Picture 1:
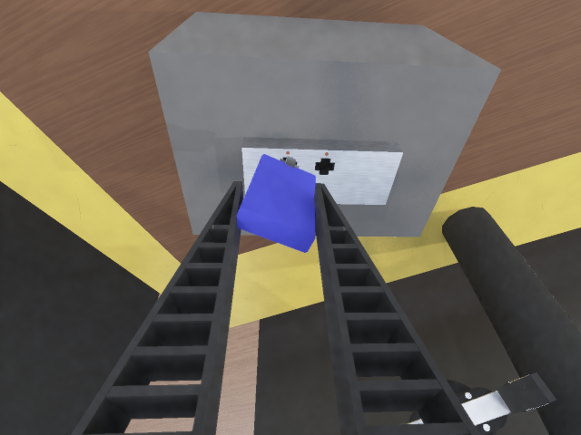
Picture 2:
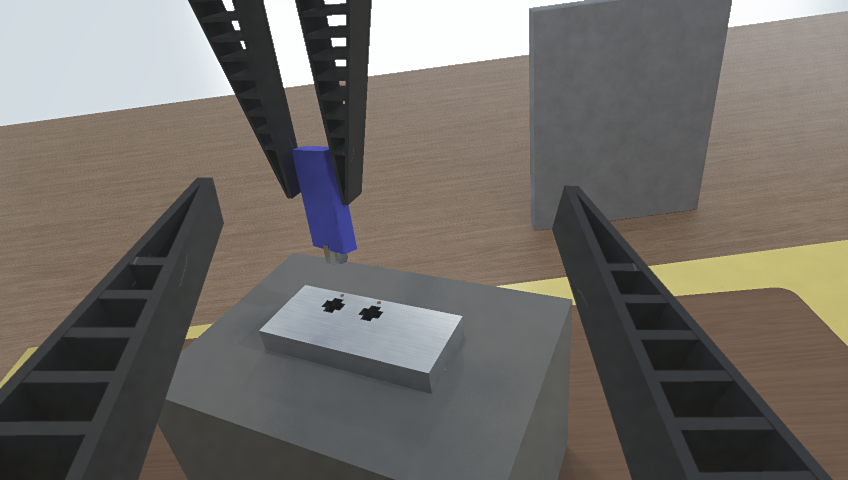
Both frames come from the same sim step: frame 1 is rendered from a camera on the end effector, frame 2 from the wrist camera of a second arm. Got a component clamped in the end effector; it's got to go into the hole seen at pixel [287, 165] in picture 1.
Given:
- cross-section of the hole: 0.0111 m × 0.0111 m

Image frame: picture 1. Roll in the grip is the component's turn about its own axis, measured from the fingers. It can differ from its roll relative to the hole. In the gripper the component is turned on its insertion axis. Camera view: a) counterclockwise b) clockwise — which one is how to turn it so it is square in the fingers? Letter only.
a
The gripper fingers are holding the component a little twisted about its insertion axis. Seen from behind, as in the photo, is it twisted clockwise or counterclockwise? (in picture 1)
Clockwise
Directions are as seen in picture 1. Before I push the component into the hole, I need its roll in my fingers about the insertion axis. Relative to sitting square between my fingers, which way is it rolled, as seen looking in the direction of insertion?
Clockwise
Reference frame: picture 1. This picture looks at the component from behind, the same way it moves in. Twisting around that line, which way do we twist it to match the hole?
Counterclockwise.
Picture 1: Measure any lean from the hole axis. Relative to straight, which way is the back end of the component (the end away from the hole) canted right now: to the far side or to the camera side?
Camera side
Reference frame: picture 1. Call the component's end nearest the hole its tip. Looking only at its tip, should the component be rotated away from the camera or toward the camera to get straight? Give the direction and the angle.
Toward the camera, 10.0°
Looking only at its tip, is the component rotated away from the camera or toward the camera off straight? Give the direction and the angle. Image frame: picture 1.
Away from the camera, 10.0°
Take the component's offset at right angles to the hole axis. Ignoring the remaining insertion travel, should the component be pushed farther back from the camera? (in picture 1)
Yes.
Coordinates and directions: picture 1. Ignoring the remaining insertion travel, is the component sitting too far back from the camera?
No.
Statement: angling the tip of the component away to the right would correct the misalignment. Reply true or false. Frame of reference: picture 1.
false
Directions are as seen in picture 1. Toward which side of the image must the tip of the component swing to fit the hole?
Left
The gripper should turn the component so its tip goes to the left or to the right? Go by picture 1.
So the tip goes to the left.
